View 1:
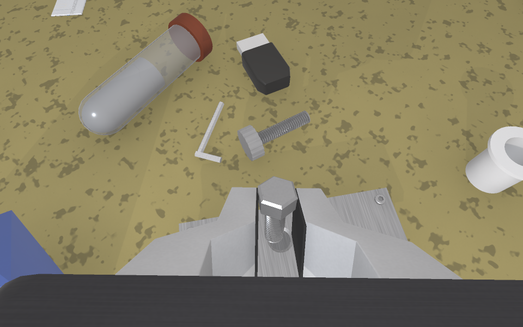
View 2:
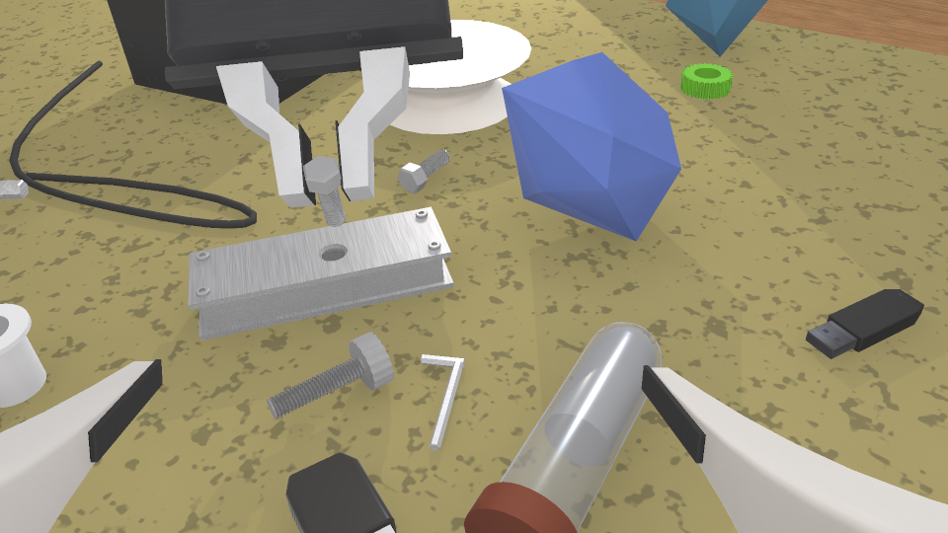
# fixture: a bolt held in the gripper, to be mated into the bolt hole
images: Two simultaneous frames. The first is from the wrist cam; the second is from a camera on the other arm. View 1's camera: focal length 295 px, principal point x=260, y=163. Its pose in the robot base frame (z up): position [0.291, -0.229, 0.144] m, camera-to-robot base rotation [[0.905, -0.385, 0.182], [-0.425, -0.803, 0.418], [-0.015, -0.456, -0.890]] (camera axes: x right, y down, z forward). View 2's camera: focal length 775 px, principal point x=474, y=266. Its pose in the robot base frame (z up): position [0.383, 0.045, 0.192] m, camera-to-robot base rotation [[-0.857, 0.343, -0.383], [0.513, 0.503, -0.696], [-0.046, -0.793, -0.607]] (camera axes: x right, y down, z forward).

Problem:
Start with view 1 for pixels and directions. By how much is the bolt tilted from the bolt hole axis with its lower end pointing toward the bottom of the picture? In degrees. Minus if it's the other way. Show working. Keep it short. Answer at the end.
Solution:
Lower end at x=273, y=234
20 mm back along its center line: x=276, y=206
If it were straight, that would be at x=275, y=221
The difference has a component of 15.0 px toward the top of the picture
At about 2.74 px/mm, that's 15.0 / 2.74 = 5.5 mm
Its top leans asin(5.5 / 20) = 16° that way, so its lower end points toward the bottom of the picture
Answer: 16
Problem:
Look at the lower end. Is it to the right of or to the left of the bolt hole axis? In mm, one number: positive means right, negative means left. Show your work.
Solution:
Lower end at x=273, y=234, bolt hole at x=280, y=239
Gap along the axis ≈ 14.5 mm
Pushed straight in, it lands at x=272, y=242
Its miss has a component of 7.5 px left
Scale that way ≈ 2.21 px/mm
Offset = 7.5 / 2.21 = 3.4 mm
Answer: -3.4
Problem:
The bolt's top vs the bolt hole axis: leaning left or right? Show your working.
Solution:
Lower end at x=273, y=234
20 mm back along its center line: x=276, y=206
If it were straight, that would be at x=275, y=221
The difference has a component of 1.6 px right
At about 2.83 px/mm, that's 1.6 / 2.83 = 0.6 mm
Its top leans asin(0.6 / 20) = 2° that way, so its lower end points left
Answer: Right
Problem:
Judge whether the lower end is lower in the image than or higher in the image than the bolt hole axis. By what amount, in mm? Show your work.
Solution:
Lower end at x=273, y=234, bolt hole at x=280, y=239
Gap along the axis ≈ 14.5 mm
Pushed straight in, it lands at x=272, y=242
Its miss has a component of 3.1 px toward the bottom of the picture
Scale that way ≈ 2.23 px/mm
Offset = 3.1 / 2.23 = 1.4 mm
Answer: 1.4 mm lower
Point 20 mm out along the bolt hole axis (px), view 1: x=282, y=227
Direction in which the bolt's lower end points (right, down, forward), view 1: [-0.01, 0.68, 0.73]
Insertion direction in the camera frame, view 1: [0.02, 0.46, 0.89]
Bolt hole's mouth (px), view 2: x=332, y=252
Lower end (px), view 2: x=335, y=219
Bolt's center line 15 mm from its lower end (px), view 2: x=328, y=194
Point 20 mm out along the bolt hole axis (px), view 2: x=324, y=210
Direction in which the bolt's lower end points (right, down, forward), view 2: [0.04, 0.60, 0.80]
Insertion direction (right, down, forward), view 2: [0.05, 0.79, 0.61]
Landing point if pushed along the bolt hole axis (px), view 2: x=341, y=249
